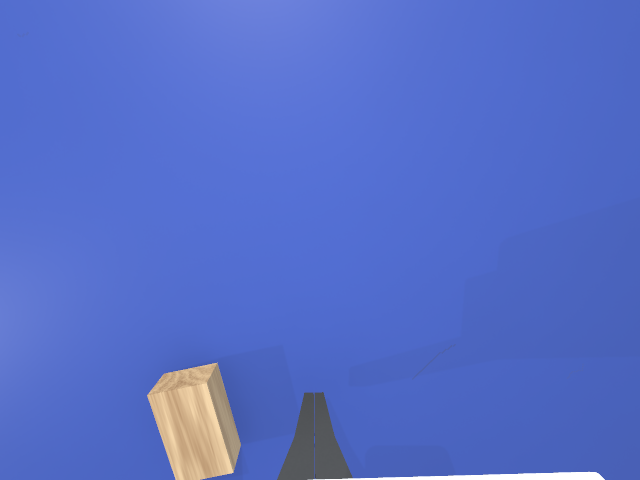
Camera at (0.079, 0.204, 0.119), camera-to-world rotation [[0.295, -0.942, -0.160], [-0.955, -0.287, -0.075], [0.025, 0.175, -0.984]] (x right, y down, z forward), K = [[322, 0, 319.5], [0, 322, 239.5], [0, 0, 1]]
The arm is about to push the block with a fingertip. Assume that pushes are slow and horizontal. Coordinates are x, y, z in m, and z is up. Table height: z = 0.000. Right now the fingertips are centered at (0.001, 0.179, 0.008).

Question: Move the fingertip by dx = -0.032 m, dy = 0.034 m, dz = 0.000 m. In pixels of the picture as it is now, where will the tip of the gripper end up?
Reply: (205, 450)

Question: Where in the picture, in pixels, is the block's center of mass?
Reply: (197, 421)

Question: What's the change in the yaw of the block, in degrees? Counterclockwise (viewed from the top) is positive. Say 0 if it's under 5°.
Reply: -34
